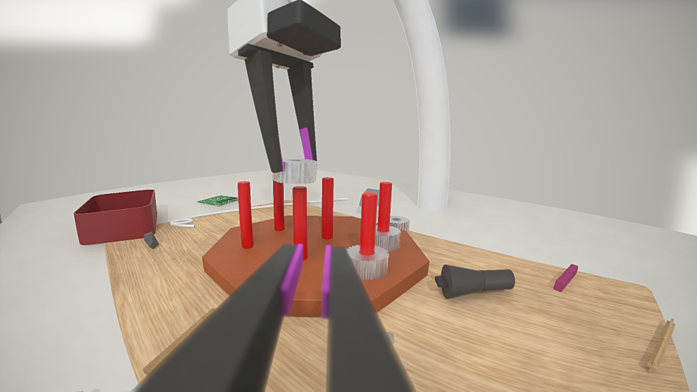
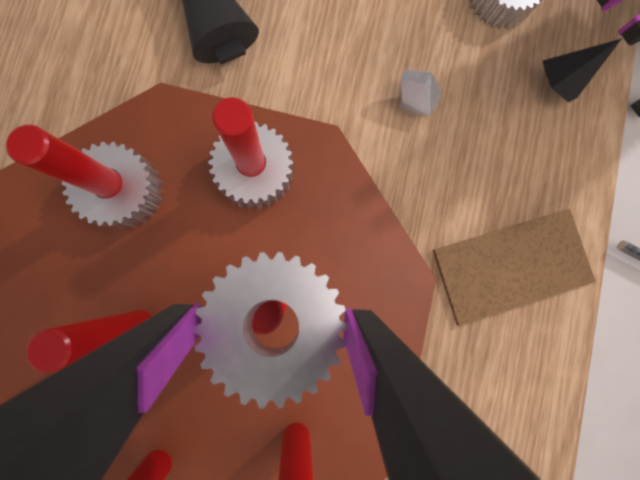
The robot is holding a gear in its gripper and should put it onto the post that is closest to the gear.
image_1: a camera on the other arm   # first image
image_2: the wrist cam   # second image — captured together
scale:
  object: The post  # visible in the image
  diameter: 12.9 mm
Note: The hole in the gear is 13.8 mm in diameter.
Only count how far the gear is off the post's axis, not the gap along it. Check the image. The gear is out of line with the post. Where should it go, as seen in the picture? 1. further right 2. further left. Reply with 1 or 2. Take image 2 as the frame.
2
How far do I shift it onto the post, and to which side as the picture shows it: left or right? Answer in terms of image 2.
4.6 mm to the left
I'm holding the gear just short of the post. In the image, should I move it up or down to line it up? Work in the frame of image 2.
up
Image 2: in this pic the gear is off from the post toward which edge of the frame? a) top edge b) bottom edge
b
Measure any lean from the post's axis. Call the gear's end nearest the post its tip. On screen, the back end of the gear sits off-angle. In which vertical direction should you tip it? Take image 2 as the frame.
Down
